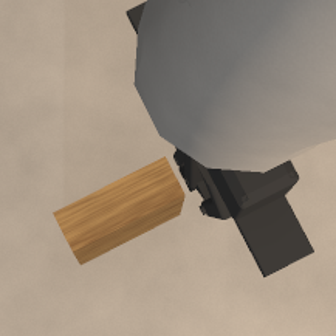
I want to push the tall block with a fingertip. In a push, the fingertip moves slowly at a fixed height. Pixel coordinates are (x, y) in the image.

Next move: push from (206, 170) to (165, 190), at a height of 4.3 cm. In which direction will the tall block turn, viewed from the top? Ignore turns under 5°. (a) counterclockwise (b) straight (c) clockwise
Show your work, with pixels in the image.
In the image, it goes mostly left.
The center of mass is at (120, 214).
The push's line passes through the center of mass.
Pushing left, through the center of mass, slides it with almost no turn.
Answer: b
